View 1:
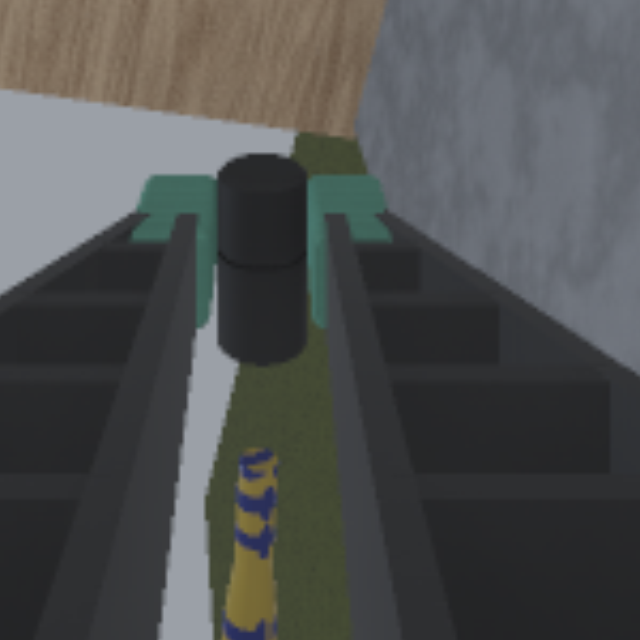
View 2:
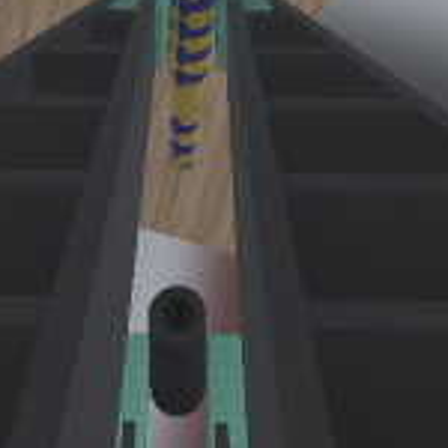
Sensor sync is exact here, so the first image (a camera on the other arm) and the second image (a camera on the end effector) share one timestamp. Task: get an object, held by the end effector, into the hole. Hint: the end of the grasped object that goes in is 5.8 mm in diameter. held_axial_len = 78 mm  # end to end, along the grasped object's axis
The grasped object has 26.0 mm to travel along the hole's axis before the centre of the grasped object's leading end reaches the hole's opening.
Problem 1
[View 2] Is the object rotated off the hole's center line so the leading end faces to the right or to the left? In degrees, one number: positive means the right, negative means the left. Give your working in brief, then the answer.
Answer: Leading end at [182, 157]
30 mm back along its center line: [189, 43]
If it were straight, that would be at [181, 43]
The difference has a component of 8.1 px to the right
At about 5.26 px/mm, that's 8.1 / 5.26 = 1.5 mm
Its tail end leans asin(1.5 / 30) = 3° that way, so its leading end points to the left
=> -3
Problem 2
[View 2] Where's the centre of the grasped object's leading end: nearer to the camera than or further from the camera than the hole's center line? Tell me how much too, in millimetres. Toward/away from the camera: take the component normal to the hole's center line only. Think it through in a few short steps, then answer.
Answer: View 2: leading end at [182, 157], hole at [177, 313]
View 1: leading end at [258, 459], hole at [262, 343]
Let g be the gap along the axis, d the offset away from view 2's camera, and s the offset to the right in view 2
s ≈ 1.2 mm
In view 2 it looks 26.0 mm out along the axis: 0.53 g + 0.85 d = 26.0
In view 1 it looks 15.6 mm out along the axis: 0.87 g - 0.49 d - 0.02 s = 15.6
Solving: g = 26.0 mm, d = 14.4 mm
=> 14.4 mm further
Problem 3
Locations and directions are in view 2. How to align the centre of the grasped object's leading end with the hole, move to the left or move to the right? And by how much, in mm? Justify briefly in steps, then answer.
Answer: Leading end at [182, 157], hole at [177, 313]
Gap along the axis ≈ 26.0 mm
Pushed straight in, it lands at [182, 243]
Its miss has a component of 5.6 px to the right
Scale that way ≈ 4.81 px/mm
Offset = 5.6 / 4.81 = 1.2 mm
=> 1.2 mm left
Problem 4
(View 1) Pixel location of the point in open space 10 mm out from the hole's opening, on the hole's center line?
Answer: [262, 414]
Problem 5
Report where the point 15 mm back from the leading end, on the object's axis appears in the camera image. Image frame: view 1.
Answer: [253, 555]
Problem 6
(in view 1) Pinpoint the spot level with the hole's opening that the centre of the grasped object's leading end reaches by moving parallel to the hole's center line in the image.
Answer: [258, 289]
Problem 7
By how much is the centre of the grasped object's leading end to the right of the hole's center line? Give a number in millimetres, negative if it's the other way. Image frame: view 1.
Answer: -0.6
